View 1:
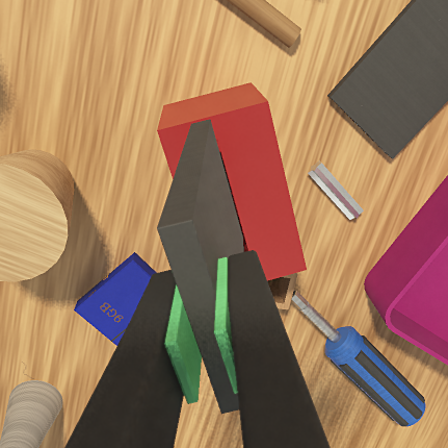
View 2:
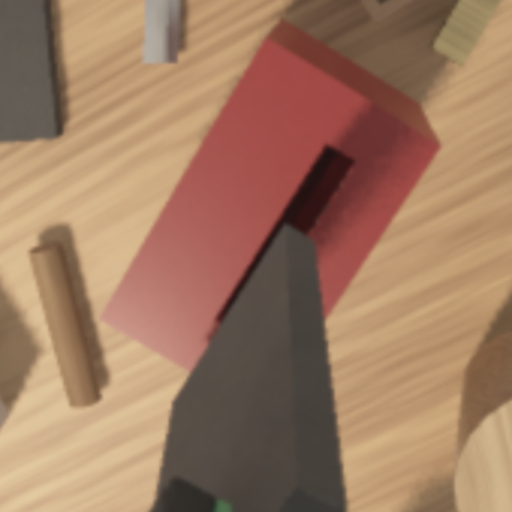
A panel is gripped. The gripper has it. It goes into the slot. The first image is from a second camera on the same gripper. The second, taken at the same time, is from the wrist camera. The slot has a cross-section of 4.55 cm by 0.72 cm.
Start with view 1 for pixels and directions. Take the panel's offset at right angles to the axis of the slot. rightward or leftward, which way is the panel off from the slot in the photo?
leftward
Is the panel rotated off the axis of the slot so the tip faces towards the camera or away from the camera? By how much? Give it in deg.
0°
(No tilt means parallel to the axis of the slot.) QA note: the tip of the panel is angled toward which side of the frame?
Right
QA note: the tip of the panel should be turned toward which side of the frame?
Left
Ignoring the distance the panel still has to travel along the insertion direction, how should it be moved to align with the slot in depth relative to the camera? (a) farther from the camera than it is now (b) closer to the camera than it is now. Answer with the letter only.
a
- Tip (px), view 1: (218,183)
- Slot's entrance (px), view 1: (227,209)
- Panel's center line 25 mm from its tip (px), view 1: (216,206)
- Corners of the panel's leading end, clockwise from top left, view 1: (191,123), (210,118), (243,237), (225,241)
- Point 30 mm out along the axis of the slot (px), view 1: (233,237)
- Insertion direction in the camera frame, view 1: [-0.15, -0.41, 0.90]
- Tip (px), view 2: (241,323)
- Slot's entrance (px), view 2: (283,242)
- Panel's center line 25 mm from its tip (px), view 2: (237,376)
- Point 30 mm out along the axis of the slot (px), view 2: (275,287)
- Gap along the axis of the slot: 14 mm
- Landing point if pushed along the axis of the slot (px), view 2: (246,301)
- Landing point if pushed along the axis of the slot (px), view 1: (216,173)
